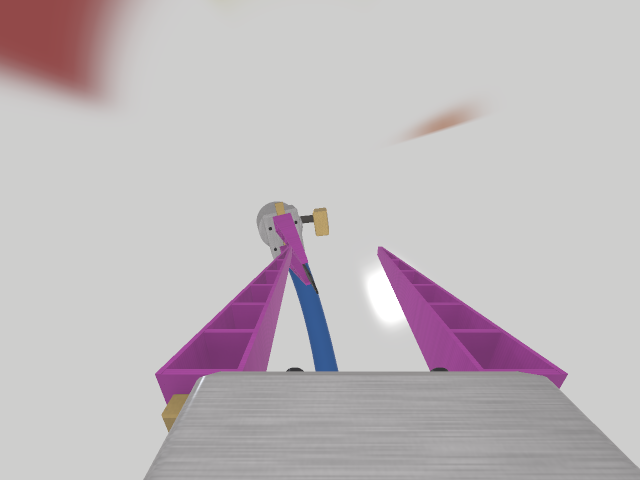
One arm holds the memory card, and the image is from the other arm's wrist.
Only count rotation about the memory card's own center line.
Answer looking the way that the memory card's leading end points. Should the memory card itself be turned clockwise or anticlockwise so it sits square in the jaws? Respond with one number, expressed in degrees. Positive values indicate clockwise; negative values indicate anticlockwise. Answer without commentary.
-10

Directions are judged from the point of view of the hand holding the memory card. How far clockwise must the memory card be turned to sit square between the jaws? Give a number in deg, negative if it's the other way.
-10

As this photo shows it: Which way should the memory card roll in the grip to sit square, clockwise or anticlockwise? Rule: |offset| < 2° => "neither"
clockwise
